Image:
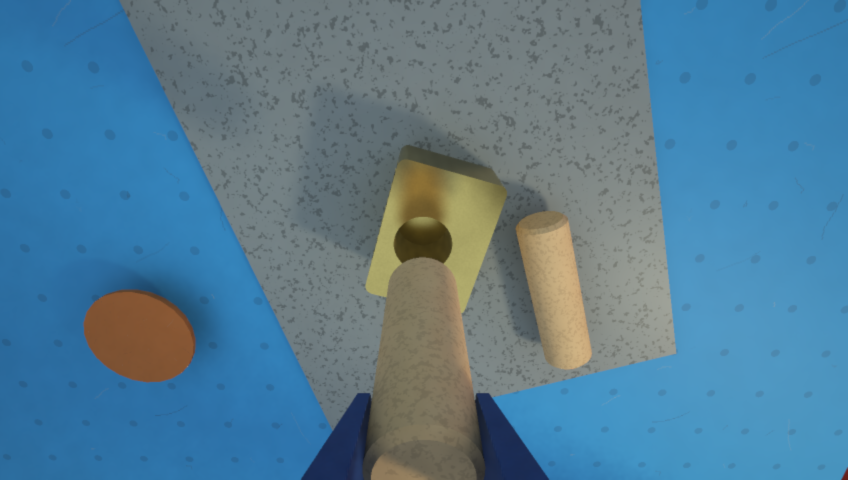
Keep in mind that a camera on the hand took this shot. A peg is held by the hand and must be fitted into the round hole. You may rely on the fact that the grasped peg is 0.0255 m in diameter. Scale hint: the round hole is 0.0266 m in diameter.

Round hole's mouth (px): (423, 244)
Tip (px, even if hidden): (422, 286)
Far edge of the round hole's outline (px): (423, 271)
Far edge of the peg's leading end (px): (422, 311)
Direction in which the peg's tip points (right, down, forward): [0.00, -0.40, 0.92]
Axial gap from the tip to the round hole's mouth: 39.7 mm
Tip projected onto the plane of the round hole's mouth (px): (422, 246)
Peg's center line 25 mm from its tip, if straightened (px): (422, 322)
